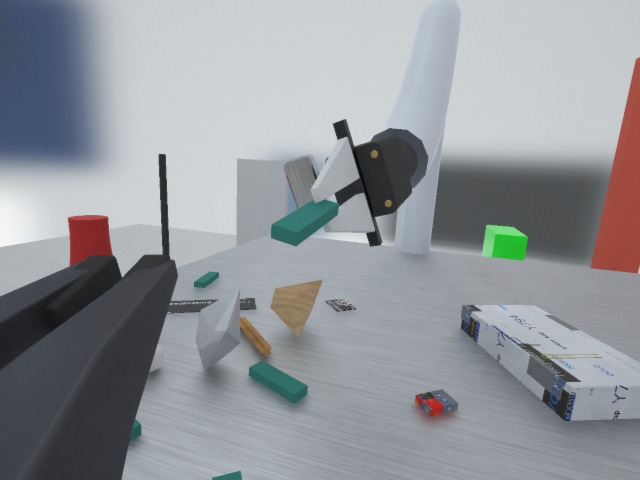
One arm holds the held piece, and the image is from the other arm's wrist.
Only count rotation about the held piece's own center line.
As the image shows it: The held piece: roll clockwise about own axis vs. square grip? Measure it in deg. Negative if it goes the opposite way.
27.0
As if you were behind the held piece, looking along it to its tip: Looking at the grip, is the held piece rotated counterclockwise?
yes
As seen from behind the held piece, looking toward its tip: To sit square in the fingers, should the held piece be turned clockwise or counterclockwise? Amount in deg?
clockwise, 27.0°
